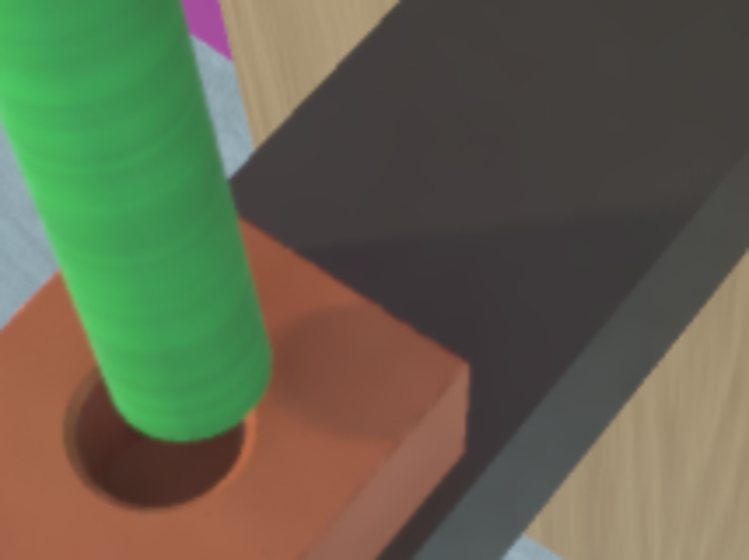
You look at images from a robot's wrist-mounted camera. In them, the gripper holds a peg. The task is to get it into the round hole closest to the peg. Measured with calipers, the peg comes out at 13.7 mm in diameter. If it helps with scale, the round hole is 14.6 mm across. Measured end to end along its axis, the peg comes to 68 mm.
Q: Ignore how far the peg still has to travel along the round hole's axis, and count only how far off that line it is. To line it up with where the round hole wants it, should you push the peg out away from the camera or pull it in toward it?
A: Pull in

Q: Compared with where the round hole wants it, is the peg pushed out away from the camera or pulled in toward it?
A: Pushed out

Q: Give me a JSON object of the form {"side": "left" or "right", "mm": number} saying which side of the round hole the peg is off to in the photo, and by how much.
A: {"side": "right", "mm": 3.5}

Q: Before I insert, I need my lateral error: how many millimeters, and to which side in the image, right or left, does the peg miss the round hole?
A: 3.5 mm, right

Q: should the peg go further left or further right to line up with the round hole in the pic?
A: further left

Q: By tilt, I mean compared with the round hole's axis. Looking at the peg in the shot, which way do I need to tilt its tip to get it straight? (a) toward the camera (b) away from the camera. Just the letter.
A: b

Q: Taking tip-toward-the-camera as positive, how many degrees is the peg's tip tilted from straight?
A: 3.9 degrees

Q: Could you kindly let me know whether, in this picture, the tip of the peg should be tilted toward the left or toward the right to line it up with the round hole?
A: The tip should be tilted toward the left.
